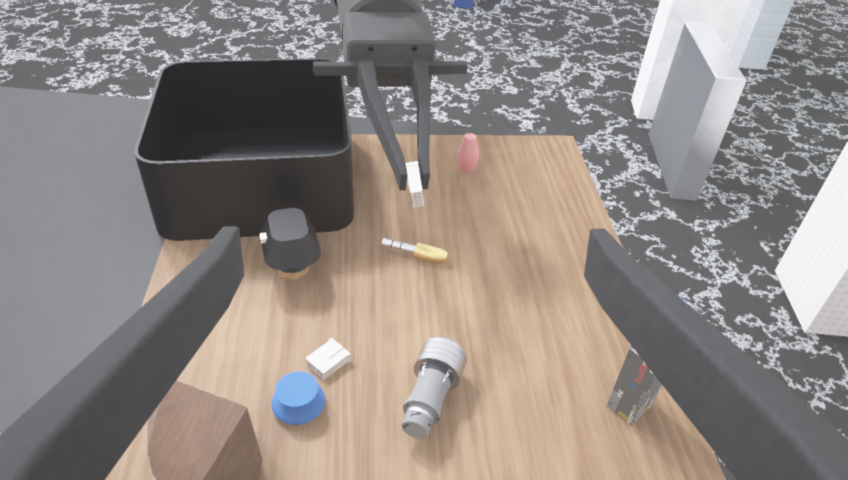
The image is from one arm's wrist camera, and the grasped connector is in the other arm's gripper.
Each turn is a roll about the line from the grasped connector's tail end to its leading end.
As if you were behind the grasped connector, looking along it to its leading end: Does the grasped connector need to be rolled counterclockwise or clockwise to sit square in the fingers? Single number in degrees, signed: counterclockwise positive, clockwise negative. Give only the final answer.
12

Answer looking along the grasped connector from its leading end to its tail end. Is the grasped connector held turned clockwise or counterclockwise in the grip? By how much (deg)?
Counterclockwise, 12°
